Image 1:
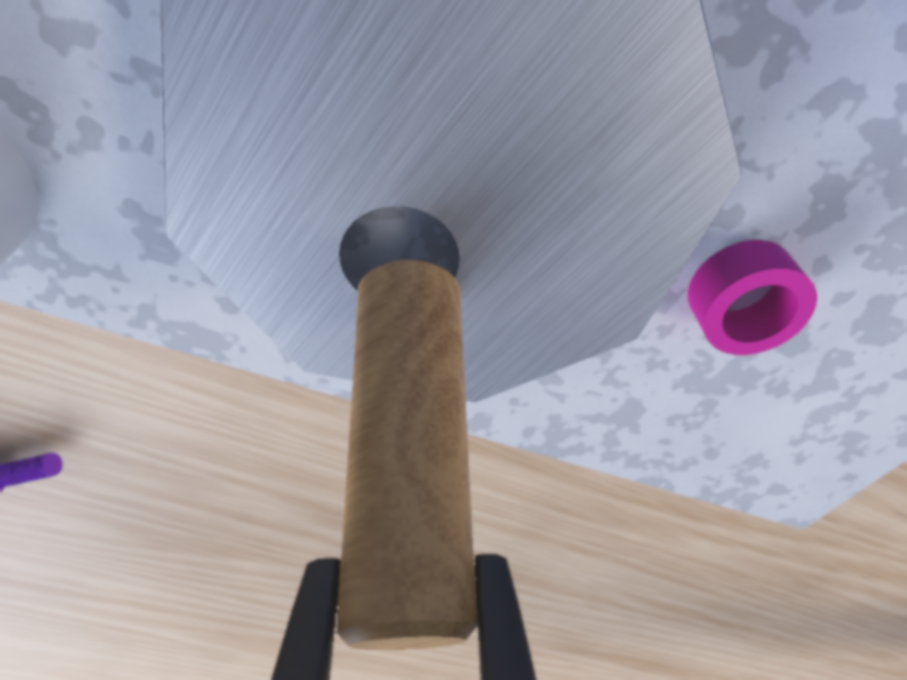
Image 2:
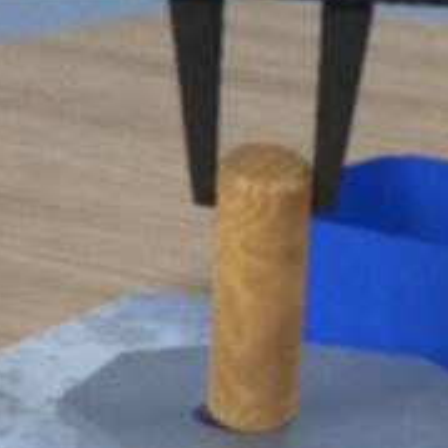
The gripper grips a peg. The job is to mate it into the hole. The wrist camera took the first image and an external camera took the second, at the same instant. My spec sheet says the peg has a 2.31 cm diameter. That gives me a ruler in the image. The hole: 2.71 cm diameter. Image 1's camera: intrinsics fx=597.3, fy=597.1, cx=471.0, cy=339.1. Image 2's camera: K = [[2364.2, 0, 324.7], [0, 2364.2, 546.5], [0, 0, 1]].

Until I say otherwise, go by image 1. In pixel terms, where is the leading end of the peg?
(409, 286)

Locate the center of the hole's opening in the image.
(399, 259)

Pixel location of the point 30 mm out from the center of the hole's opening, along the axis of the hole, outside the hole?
(392, 348)

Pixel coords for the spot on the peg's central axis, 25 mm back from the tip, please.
(409, 383)

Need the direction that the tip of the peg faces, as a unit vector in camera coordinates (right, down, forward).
[-0.05, -0.85, 0.53]

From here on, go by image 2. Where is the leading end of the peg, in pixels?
(251, 411)

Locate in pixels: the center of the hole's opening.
(244, 415)

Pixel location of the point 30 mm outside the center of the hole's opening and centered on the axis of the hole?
(249, 304)

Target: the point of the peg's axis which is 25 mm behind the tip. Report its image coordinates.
(256, 330)

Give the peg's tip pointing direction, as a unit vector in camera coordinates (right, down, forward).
[-0.06, 0.79, 0.62]

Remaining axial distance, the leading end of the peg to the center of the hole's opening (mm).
3 mm

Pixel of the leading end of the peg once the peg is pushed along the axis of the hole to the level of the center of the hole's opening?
(251, 422)

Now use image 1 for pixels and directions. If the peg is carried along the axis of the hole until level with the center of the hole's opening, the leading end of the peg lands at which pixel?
(410, 279)

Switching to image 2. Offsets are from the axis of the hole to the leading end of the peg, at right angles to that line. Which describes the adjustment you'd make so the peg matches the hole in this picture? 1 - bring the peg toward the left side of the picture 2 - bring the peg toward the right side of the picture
1

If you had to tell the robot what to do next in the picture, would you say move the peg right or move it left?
I'd say move it left.

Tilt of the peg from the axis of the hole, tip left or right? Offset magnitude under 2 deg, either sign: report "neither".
neither

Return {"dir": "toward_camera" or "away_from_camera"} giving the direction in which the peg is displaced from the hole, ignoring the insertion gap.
{"dir": "toward_camera"}

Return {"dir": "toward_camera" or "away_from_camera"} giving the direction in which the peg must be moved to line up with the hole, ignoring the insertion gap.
{"dir": "away_from_camera"}

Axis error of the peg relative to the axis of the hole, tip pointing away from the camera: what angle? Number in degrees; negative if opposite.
17

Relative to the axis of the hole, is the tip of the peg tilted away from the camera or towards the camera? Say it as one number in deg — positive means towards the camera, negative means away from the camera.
-17

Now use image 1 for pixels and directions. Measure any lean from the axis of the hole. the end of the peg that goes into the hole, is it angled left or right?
left

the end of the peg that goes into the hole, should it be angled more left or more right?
right
